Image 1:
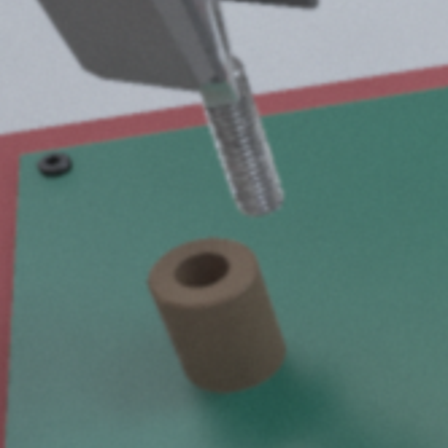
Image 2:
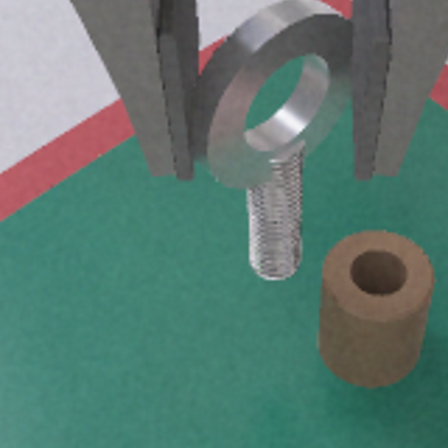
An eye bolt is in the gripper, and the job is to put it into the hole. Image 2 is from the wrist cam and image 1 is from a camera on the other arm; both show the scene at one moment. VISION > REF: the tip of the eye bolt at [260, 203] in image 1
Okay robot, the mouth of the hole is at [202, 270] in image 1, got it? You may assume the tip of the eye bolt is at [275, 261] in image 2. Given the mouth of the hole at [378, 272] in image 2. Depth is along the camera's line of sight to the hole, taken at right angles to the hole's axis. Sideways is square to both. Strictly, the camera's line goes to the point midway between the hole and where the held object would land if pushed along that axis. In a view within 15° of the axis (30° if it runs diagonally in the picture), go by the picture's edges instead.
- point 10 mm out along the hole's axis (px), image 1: [178, 207]
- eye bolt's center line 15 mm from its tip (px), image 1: [229, 105]
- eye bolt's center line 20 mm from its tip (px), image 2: [275, 143]
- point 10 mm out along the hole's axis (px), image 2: [385, 219]
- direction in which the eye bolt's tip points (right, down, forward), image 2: [0.00, 0.46, 0.89]
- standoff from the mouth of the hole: 2 mm
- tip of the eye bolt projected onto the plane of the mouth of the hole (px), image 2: [275, 270]
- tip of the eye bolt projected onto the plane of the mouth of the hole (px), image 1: [264, 214]

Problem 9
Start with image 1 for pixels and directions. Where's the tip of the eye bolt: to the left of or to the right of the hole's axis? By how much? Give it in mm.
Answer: 9 mm right
